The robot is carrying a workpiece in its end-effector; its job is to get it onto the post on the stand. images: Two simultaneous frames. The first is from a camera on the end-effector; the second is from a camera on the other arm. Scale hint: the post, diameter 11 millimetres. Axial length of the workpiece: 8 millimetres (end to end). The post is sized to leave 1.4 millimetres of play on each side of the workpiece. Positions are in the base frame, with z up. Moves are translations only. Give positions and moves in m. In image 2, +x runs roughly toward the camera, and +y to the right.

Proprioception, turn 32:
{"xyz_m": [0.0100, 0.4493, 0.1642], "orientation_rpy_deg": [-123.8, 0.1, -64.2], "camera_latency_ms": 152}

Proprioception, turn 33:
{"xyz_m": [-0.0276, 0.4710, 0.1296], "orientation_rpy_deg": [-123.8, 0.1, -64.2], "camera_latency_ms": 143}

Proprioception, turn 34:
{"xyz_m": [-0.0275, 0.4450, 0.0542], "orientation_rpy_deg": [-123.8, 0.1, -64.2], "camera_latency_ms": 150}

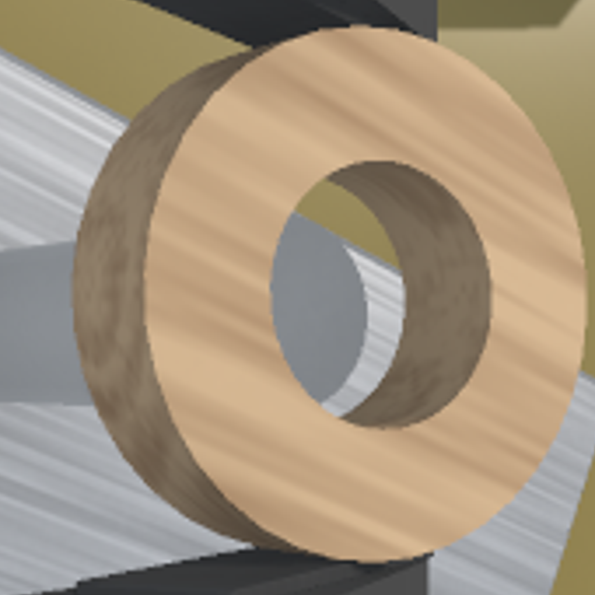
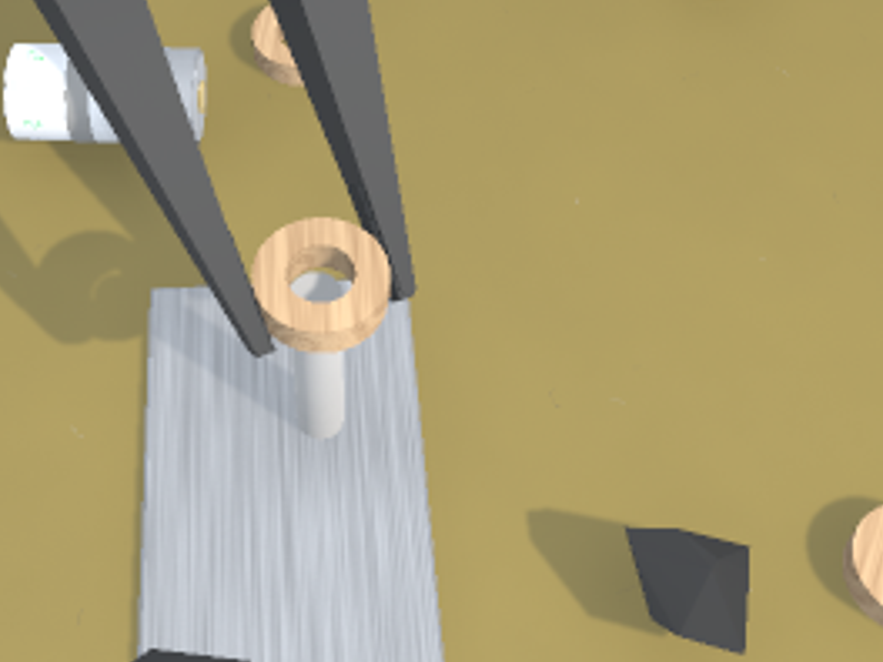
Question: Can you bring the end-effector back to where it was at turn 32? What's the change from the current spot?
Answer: [0.0375, 0.0043, 0.1100]
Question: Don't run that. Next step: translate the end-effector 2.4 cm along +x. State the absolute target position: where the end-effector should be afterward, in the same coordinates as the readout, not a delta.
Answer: [-0.0035, 0.4450, 0.0542]
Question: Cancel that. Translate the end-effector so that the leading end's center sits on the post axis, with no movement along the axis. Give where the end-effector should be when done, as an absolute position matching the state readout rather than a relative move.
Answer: [-0.0280, 0.4439, 0.0542]
